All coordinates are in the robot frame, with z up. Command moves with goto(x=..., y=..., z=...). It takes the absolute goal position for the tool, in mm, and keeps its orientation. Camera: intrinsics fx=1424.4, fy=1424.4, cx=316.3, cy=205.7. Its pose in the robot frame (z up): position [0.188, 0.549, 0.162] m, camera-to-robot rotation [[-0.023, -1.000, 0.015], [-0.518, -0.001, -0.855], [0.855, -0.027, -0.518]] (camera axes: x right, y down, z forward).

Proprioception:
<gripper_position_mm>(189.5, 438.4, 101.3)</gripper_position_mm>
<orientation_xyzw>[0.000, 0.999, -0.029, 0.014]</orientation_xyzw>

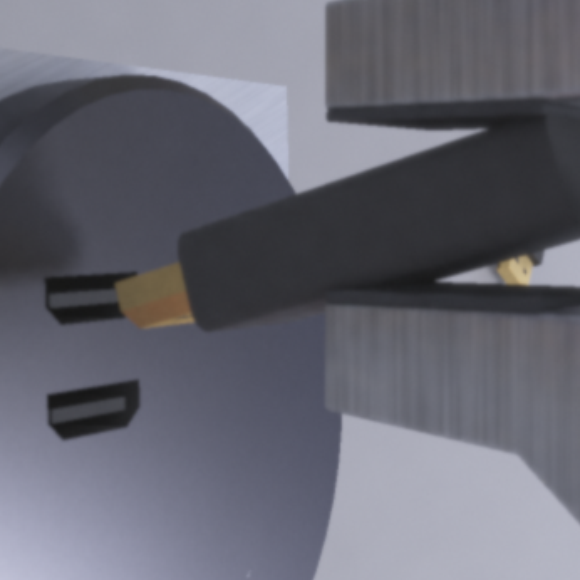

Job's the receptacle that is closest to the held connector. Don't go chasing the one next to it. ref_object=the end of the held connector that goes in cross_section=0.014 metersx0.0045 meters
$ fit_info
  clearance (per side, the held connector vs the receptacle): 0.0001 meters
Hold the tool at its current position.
goto(x=189.5, y=438.4, z=101.3)
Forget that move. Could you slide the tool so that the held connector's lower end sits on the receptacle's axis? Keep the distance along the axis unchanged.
goto(x=189.9, y=437.5, z=101.3)
